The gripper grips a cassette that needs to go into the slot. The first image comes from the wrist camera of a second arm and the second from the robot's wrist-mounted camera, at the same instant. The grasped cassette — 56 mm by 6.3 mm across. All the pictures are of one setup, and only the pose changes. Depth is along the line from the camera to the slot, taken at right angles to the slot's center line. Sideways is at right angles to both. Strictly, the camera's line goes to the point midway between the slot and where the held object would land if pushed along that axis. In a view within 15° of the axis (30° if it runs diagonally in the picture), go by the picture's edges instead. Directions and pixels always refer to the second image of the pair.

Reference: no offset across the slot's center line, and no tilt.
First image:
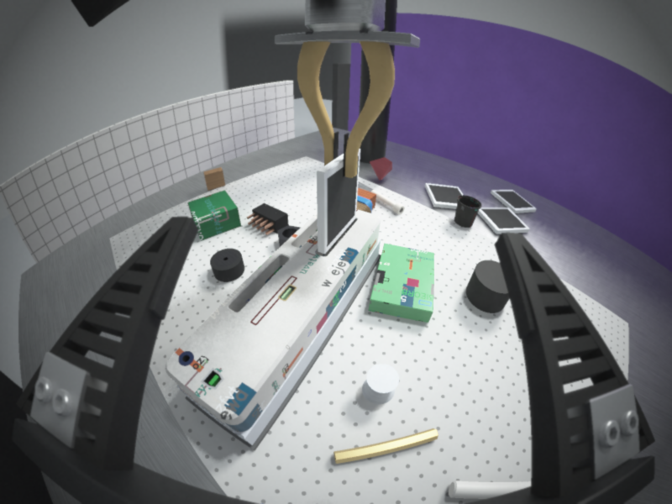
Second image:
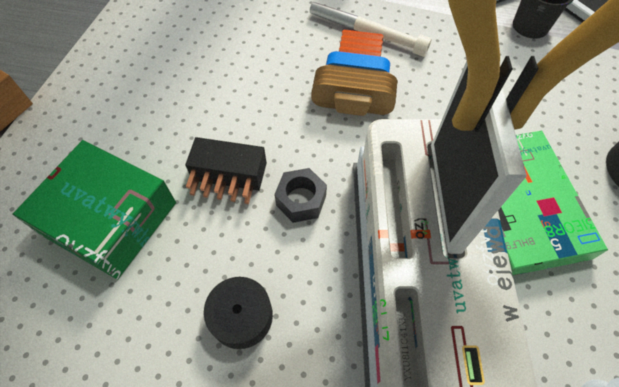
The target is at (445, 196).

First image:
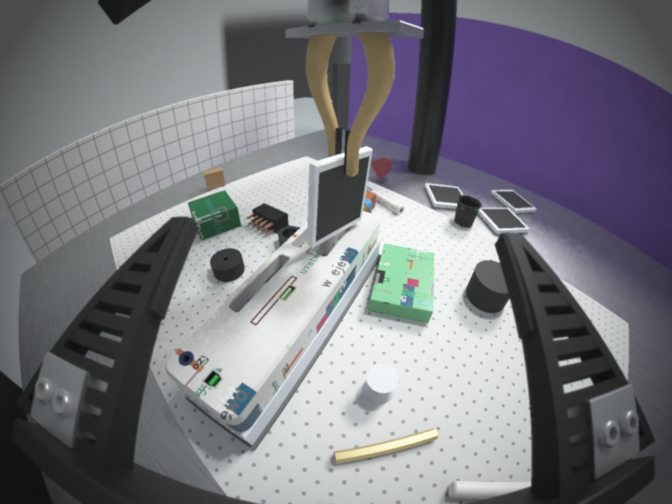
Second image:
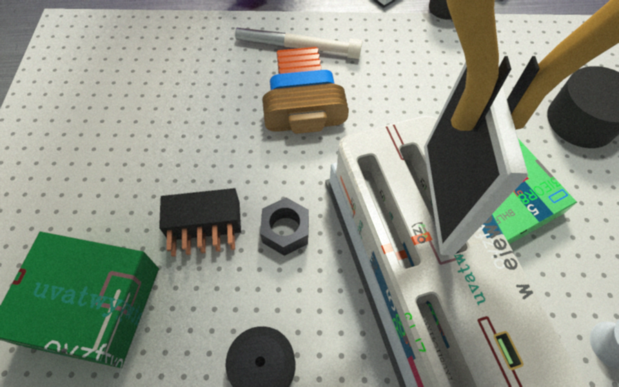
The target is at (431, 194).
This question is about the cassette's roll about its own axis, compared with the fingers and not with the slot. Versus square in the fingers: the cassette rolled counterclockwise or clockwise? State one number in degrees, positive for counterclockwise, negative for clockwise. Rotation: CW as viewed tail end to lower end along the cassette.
0
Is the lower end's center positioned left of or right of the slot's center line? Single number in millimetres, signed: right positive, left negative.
3
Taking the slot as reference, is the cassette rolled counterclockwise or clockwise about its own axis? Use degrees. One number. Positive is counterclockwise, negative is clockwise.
-17
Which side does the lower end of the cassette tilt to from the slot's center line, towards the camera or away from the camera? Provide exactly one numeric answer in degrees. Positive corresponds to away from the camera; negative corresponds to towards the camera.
-3
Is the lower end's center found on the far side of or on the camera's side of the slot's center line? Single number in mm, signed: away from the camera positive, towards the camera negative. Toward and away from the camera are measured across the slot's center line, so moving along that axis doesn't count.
-3
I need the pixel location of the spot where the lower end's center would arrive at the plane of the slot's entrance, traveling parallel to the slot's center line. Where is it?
(435, 202)
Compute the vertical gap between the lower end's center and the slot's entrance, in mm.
5 mm

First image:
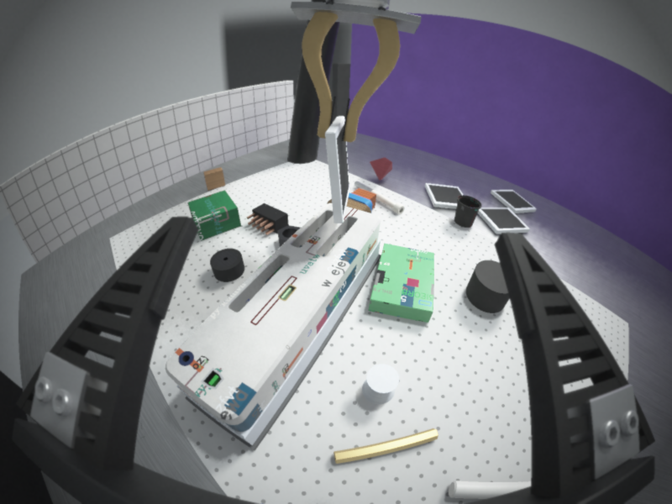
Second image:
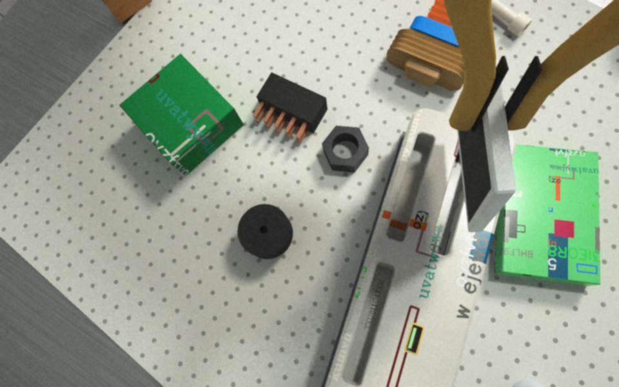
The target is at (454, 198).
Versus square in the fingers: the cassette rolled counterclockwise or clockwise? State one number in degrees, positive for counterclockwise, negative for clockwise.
0
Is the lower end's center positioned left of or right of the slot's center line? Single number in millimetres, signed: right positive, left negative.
2
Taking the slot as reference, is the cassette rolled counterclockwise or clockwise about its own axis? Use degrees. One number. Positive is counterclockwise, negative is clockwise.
20
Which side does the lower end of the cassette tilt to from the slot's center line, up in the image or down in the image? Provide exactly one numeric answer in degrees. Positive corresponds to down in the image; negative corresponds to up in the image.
2
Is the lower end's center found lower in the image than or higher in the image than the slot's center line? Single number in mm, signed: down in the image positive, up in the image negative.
-6
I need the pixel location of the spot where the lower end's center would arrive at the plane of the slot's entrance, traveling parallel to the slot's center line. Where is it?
(457, 186)
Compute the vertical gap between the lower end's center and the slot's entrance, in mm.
23 mm

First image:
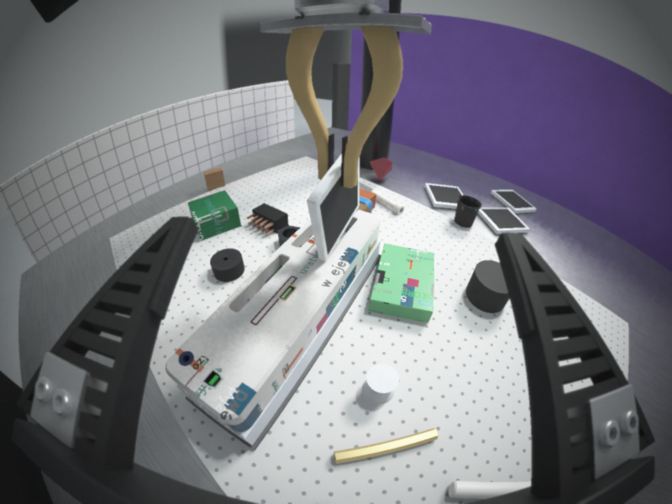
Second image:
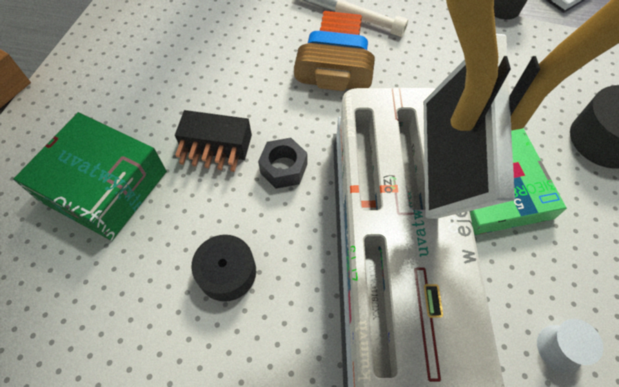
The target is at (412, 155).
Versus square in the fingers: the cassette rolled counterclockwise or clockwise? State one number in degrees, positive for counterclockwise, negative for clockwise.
-1
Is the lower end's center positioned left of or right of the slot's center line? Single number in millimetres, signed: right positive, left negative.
8
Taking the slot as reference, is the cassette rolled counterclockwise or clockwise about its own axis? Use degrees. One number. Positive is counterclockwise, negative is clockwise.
-1
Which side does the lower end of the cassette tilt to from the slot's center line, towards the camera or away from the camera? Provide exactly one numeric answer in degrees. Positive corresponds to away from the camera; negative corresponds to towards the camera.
16
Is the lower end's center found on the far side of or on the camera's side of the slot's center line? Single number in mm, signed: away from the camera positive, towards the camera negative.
-5
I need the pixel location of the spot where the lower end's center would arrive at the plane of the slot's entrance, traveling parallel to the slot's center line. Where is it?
(425, 169)
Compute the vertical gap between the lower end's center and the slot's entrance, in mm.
10 mm

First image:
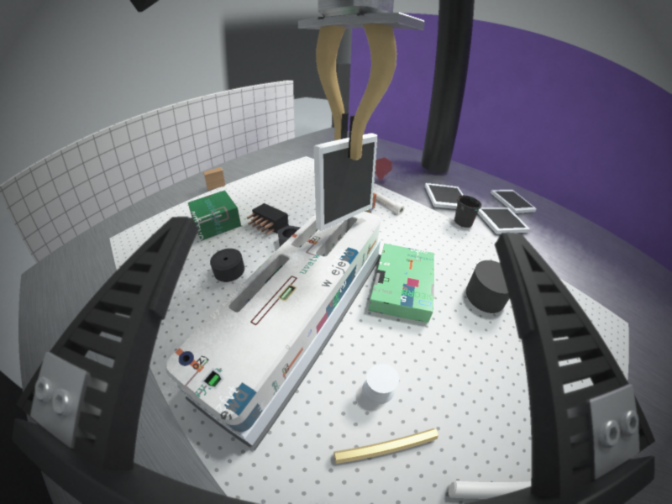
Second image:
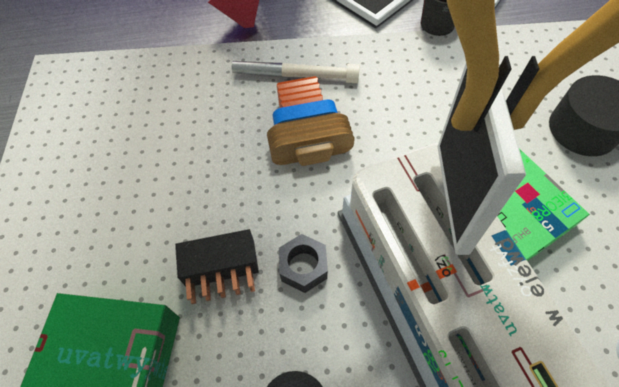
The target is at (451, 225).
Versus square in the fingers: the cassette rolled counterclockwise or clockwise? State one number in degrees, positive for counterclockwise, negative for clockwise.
0
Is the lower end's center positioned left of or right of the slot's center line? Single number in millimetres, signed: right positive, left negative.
-6
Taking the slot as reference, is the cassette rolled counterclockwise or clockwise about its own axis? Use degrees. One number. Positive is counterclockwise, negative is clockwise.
-22
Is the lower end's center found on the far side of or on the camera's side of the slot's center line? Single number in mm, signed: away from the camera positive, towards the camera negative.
7
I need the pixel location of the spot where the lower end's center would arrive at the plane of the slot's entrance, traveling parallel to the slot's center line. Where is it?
(446, 208)
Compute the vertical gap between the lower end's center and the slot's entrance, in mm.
11 mm
